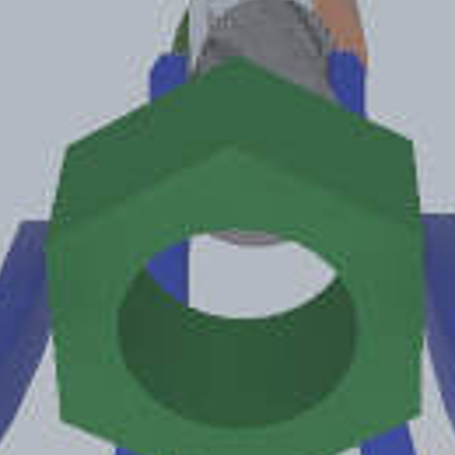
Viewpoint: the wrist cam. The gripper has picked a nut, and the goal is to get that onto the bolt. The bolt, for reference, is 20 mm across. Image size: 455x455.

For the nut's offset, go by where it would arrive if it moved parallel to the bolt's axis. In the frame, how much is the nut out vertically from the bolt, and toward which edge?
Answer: 2.3 mm, toward the bottom edge

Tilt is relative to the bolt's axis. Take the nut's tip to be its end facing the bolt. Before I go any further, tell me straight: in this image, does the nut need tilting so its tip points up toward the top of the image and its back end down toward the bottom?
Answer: No

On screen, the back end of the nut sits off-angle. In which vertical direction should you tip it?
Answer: Up
